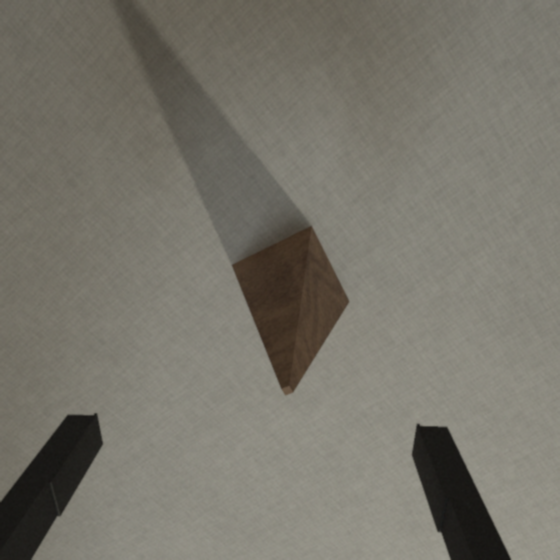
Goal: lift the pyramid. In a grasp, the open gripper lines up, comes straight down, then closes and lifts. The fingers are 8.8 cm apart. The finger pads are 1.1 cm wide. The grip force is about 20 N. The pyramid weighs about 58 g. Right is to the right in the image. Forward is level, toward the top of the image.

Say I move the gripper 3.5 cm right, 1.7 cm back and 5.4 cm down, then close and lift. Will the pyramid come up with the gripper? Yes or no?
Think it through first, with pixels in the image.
Open fingertips: (247, 371) and (461, 377)
Their height above the table: 7.9 cm
Way in: clear.
The fingers overlap it by 2.2 cm from their tips.
They only catch its edge, so the first finger pushes it aside.
Answer: No

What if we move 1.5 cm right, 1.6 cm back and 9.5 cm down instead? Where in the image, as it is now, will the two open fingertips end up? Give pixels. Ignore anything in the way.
(216, 321) and (389, 326)

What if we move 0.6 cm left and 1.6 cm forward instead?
(68, 381) and (397, 390)
